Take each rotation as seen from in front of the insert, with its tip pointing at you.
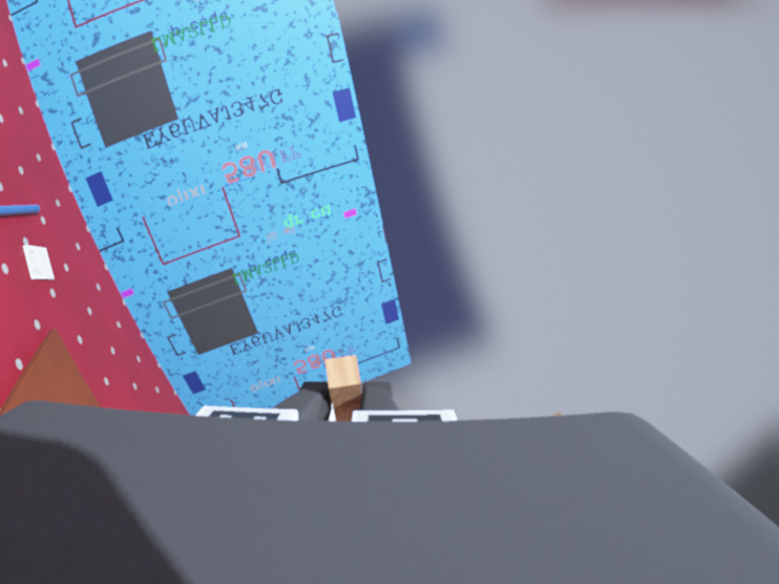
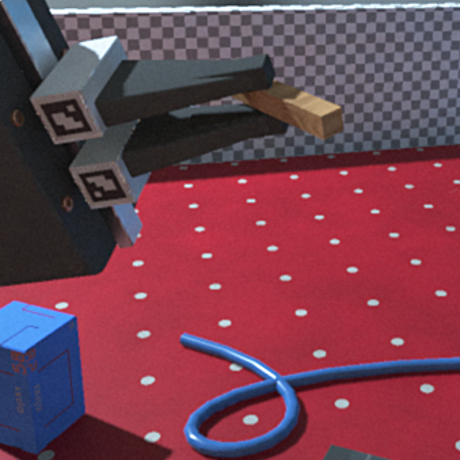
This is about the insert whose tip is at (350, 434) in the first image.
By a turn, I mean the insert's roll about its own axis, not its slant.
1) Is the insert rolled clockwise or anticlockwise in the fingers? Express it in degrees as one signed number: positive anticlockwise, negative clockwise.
-10

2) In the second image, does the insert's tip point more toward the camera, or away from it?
Toward
